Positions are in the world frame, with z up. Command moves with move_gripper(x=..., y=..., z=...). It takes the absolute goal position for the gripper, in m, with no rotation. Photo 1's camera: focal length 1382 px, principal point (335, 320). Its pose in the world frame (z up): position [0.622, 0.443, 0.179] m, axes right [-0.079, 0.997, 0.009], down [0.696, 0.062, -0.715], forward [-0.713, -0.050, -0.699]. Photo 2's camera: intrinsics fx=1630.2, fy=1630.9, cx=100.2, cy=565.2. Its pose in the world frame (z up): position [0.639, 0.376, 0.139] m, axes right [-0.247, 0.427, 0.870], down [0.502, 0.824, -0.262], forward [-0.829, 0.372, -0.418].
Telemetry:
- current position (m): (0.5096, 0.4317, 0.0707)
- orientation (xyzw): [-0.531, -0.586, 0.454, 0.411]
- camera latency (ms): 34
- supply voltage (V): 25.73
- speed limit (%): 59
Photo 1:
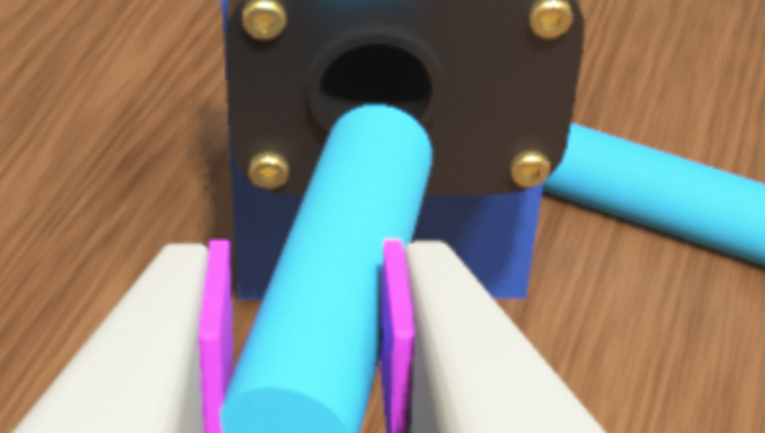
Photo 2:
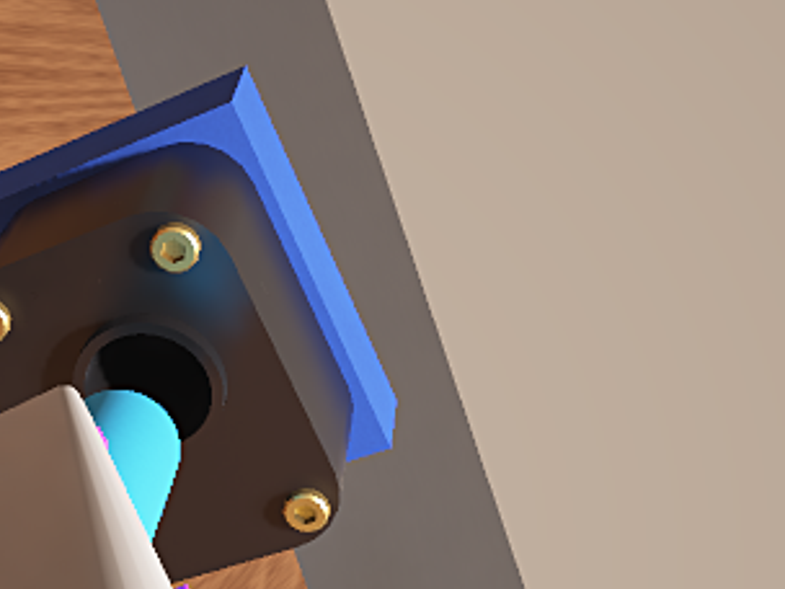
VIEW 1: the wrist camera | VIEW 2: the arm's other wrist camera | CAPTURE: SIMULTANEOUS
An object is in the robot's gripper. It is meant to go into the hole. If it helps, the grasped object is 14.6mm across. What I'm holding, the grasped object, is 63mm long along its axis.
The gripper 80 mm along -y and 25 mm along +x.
move_gripper(x=0.5346, y=0.3517, z=0.0707)
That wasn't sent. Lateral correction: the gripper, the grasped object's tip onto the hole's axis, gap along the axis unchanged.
move_gripper(x=0.5096, y=0.4317, z=0.0719)
